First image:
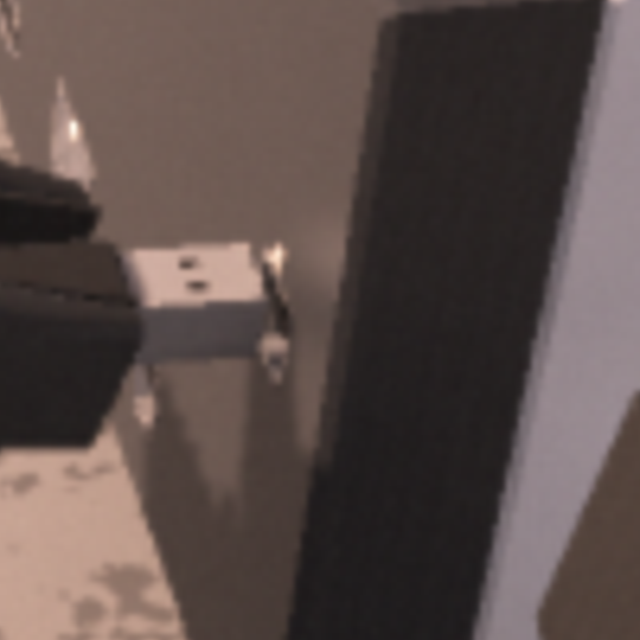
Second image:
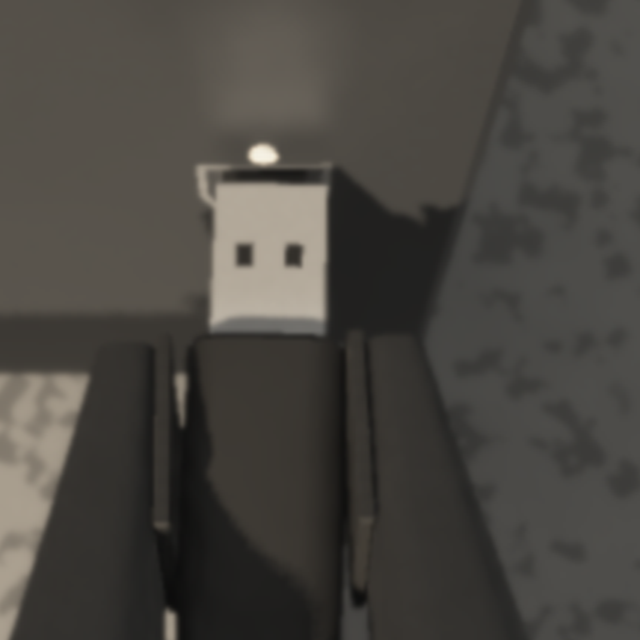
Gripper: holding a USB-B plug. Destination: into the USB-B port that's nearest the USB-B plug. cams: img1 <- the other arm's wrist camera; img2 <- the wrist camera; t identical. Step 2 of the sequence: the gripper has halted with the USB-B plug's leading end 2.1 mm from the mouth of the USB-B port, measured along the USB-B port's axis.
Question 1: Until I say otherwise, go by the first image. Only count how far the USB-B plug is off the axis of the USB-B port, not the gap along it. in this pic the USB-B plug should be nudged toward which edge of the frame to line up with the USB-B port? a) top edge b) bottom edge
b

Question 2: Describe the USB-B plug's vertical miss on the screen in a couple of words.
Too far up

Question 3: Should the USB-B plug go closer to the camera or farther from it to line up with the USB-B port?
Farther

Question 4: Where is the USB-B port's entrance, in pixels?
[272, 321]

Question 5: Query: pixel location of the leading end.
[253, 304]

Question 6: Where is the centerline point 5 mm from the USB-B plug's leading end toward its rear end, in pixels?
[196, 308]

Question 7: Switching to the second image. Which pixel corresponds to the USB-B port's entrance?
[264, 189]

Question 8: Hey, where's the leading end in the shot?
[271, 202]

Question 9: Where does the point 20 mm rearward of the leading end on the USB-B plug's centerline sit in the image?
[263, 460]

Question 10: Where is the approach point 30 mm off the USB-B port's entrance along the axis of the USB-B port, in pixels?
[263, 574]

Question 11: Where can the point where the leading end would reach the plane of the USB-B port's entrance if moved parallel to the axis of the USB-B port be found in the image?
[271, 175]

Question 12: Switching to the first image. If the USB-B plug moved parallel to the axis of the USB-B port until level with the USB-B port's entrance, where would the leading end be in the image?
[277, 302]
